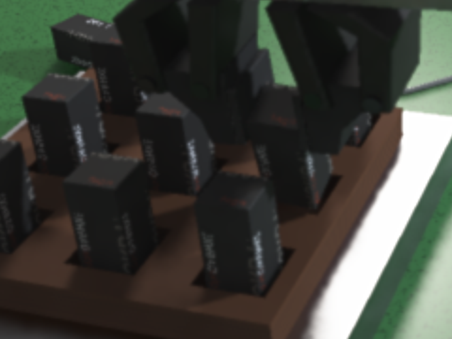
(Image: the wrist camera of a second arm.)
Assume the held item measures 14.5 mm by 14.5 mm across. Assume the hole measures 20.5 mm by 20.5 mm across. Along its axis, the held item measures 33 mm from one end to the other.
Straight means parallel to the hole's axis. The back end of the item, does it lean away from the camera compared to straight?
No
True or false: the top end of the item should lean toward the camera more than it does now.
False
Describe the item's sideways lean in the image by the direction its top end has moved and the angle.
Left, 4°
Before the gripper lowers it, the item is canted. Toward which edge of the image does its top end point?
Left
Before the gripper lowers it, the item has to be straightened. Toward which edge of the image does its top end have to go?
Right
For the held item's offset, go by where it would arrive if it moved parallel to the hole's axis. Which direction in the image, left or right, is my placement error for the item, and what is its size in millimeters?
Right, 0.9 mm
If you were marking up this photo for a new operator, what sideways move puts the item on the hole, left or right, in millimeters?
Left, 0.9 mm
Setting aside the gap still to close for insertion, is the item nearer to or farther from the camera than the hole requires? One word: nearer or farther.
nearer
